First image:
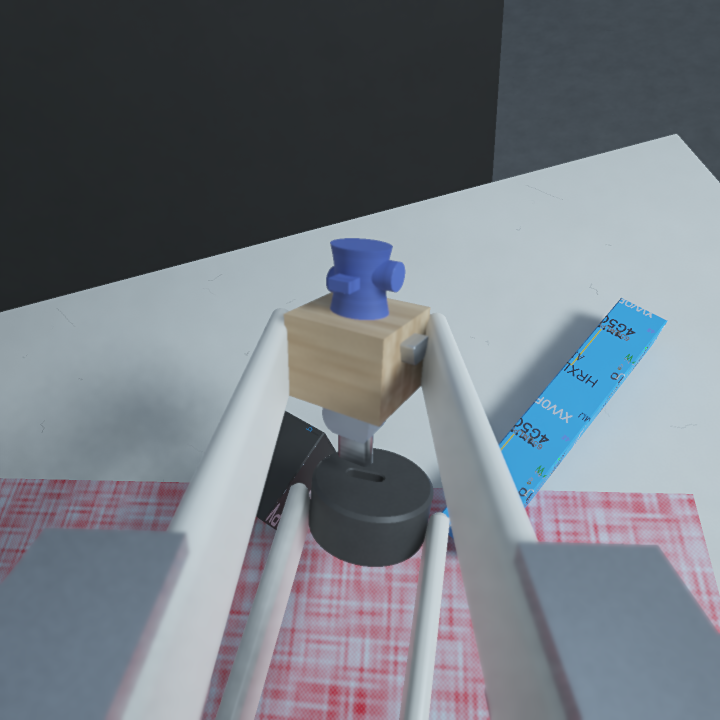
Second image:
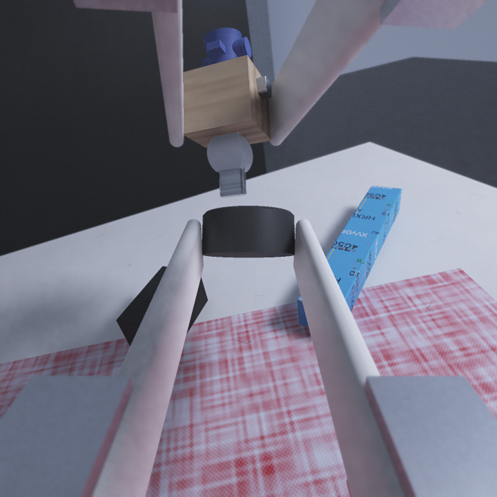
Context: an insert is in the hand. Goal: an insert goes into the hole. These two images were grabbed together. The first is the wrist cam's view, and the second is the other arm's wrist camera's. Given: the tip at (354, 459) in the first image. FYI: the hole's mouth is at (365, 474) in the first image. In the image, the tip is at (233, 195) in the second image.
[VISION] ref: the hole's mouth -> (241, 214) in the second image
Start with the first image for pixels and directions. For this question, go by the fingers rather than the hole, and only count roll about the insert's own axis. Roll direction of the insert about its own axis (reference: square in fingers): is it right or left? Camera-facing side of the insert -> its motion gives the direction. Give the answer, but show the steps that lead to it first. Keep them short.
Across its tip, its midline runs from (339, 453) to (370, 465)
Square in the fingers, that would run from (337, 458) to (372, 459)
So it's rolled about 30° left
Answer: Left

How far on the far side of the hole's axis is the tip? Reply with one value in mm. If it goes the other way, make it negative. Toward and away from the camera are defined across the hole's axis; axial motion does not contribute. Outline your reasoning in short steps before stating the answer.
The first image: tip at (354, 459), hole at (365, 474)
The second image: tip at (233, 195), hole at (241, 214)
Let g be the gap along the axis, d the offset away from the first image's camera, and s the offset to the right in the first image
s ≈ -3.6 mm
In the first image it looks 3.9 mm out along the axis: 0.82 g + 0.57 d + 0.01 s = 3.9
In the second image it looks 7.4 mm out along the axis: 0.98 g - 0.18 d - 0.02 s = 7.4
Solving: g = 6.9 mm, d = -3.0 mm
Answer: -3.0

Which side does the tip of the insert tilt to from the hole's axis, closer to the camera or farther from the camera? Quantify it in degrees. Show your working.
If it were straight, the insert would be seen about 57° from end-on
It's seen about 53° from end-on
Its tail end leans 57 - 53 = 4° closer to the camera, so its tip points farther from the camera
Answer: 4° farther

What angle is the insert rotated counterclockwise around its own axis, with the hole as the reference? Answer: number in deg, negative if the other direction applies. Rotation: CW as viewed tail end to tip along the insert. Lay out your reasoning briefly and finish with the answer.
Across its tip, its midline runs from (339, 453) to (370, 465)
Matched to the hole, that would run from (337, 456) to (372, 461)
So it's rolled about 20° clockwise
Answer: -20

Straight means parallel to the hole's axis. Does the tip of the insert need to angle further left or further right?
Further left
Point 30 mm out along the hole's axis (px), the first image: (378, 382)
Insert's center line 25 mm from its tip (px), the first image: (357, 381)
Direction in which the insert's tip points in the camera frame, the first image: [-0.03, 0.90, 0.43]
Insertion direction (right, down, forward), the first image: [-0.11, 0.92, 0.37]
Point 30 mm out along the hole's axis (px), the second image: (242, 141)
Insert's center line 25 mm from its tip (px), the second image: (228, 131)
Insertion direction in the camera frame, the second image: [0.00, 1.00, -0.08]
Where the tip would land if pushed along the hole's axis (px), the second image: (233, 213)
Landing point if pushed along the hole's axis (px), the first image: (352, 479)

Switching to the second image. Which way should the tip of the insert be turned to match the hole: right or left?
Left

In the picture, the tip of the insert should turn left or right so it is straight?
left
